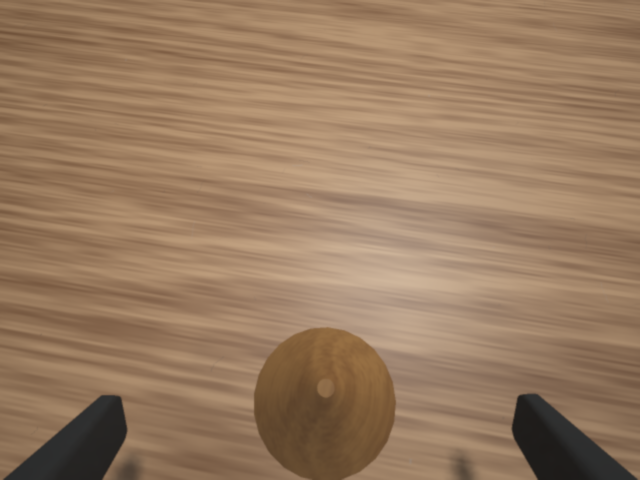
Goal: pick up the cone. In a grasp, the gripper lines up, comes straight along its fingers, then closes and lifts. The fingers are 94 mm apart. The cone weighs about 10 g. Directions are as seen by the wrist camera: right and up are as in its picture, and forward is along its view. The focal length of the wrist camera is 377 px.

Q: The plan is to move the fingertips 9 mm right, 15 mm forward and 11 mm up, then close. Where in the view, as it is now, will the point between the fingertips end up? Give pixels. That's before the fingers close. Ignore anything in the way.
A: [350, 349]

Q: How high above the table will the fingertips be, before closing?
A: 23 mm

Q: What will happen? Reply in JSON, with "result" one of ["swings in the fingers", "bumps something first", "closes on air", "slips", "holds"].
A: {"result": "slips"}

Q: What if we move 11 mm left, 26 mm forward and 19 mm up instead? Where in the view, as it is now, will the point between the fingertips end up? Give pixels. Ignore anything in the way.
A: [285, 315]

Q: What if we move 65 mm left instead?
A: [48, 413]

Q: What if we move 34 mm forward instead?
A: [319, 366]

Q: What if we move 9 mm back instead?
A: [319, 432]

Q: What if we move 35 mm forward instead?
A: [319, 365]

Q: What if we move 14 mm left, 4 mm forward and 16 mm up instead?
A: [263, 341]

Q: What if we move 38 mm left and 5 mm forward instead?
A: [171, 404]
